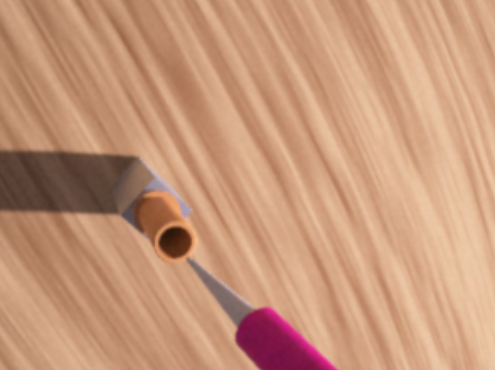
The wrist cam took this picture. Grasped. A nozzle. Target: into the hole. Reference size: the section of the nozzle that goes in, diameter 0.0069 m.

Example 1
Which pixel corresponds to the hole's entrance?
(175, 242)

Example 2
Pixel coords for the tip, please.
(188, 258)

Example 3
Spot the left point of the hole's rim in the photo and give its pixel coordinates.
(158, 243)

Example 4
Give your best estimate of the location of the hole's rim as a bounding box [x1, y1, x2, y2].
[158, 226, 191, 258]

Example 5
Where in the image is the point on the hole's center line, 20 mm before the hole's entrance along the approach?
(189, 265)

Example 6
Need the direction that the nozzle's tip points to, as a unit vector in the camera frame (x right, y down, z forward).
[-0.46, -0.43, 0.77]

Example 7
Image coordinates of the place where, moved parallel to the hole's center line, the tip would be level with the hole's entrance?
(176, 240)

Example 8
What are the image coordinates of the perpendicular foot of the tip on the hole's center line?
(186, 260)

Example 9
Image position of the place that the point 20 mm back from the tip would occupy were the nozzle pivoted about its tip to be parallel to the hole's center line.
(206, 286)

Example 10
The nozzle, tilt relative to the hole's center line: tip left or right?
Left

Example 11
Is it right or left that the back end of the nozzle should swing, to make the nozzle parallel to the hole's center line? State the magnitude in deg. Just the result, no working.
Left, 16°

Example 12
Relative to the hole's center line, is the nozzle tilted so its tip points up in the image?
Yes

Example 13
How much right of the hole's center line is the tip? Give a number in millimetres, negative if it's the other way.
0

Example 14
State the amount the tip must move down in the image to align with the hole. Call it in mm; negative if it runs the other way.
1
